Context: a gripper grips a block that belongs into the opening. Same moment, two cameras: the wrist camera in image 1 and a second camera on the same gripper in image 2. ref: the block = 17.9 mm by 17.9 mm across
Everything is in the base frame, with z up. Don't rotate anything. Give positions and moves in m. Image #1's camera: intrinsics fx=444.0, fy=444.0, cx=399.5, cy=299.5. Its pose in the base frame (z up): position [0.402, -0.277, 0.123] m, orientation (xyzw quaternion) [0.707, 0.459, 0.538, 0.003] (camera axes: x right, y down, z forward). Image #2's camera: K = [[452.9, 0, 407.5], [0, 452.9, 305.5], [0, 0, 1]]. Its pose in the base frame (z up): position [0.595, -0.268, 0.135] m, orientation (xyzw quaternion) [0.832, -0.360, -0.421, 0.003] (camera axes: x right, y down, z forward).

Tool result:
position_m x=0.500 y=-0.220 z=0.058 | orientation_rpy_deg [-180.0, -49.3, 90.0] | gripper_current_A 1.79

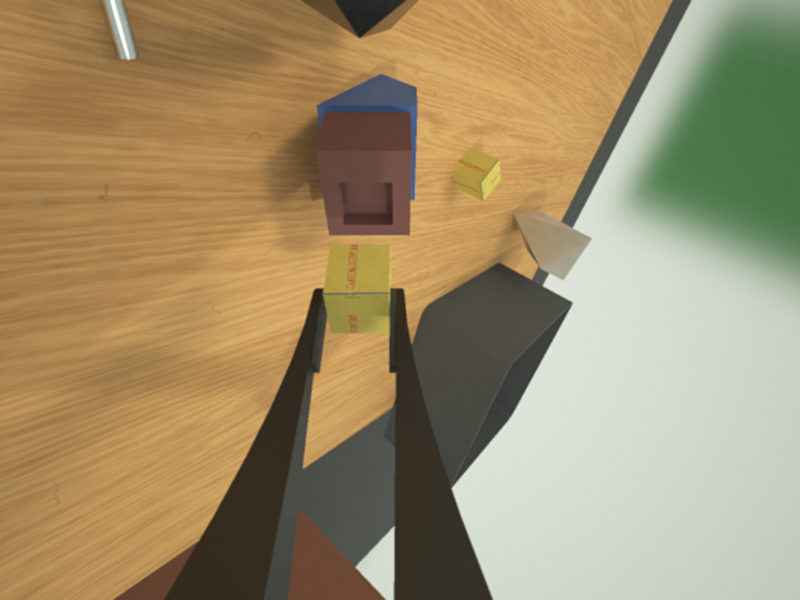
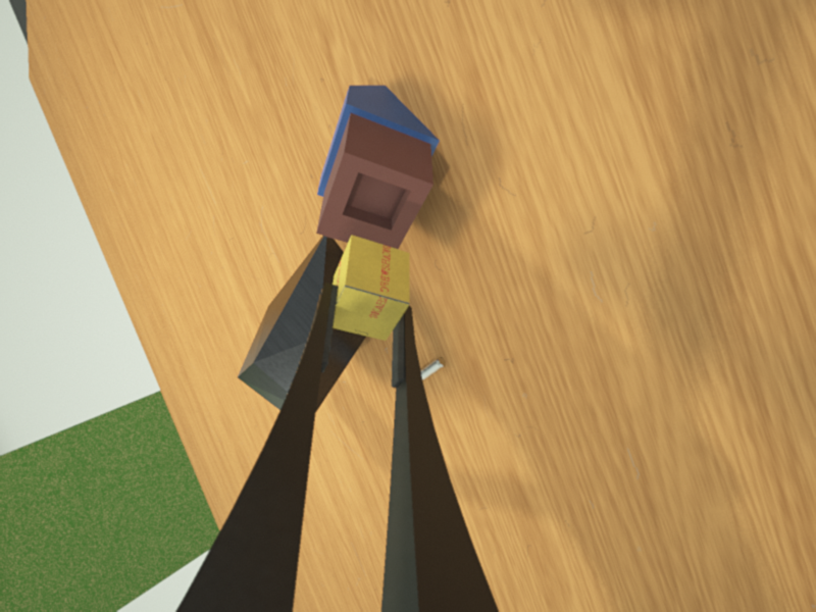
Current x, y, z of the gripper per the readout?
x=0.500 y=-0.220 z=0.058
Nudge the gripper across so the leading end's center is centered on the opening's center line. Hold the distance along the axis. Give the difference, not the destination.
x=0.000 y=0.000 z=0.000
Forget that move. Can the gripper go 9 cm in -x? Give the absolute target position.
x=0.410 y=-0.220 z=0.058
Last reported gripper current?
1.79 A
